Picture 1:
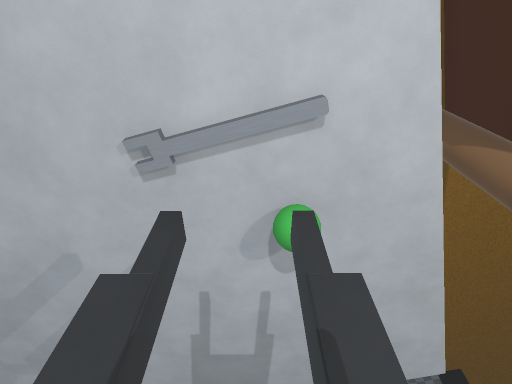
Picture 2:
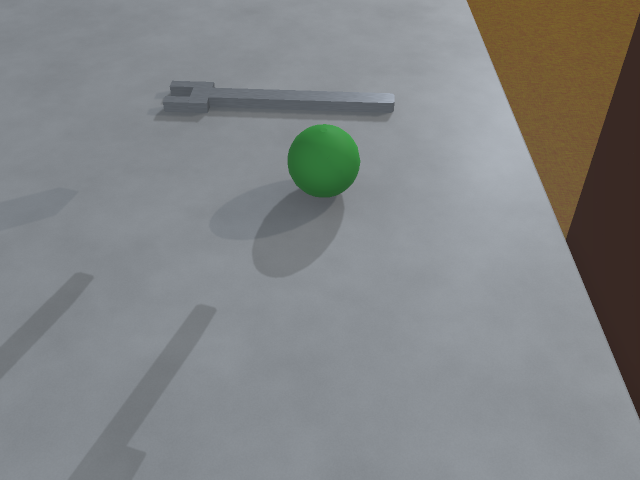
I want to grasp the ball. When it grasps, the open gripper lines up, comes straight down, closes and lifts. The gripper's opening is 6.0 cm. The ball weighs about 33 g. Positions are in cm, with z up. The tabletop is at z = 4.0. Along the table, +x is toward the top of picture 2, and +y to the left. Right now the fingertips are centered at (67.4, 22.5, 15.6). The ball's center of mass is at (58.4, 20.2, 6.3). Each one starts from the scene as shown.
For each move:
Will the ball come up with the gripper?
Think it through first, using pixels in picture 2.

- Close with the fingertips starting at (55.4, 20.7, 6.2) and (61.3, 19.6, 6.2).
Open fingertips: (316, 191) and (332, 138)
Their height above the table: 2.2 cm
Way in: clear.
The fingers overlap it by 2.5 cm from their tips.
Width at the pads: 4.6 cm
Once gripped, the pads press on it head-on.
Weight: about 33 g
Center of mass: (323, 161), 0.1 cm horizontally from the middle of where it's gripped
The pads can hold that.
Answer: Yes

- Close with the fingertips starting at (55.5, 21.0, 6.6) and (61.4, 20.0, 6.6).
Open fingertips: (310, 185) and (327, 132)
Their height above the table: 2.6 cm
Way in: clear.
The fingers overlap it by 2.1 cm from their tips.
Width at the pads: 4.5 cm
Once gripped, the pads press on it about 10° from head-on.
Weight: about 33 g
Center of mass: (323, 161), 0.3 cm horizontally from the middle of where it's gripped
The pads can hold that.
Answer: Yes

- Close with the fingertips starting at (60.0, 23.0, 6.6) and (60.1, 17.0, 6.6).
Open fingertips: (281, 143) and (371, 142)
Their height above the table: 2.6 cm
Way in: clear.
The fingers overlap it by 2.0 cm from their tips.
Width at the pads: 4.2 cm
Once gripped, the pads press on it about 20° from head-on.
Weight: about 33 g
Center of mass: (323, 161), 1.5 cm horizontally from the middle of where it's gripped
The pads can hold that.
Answer: Yes
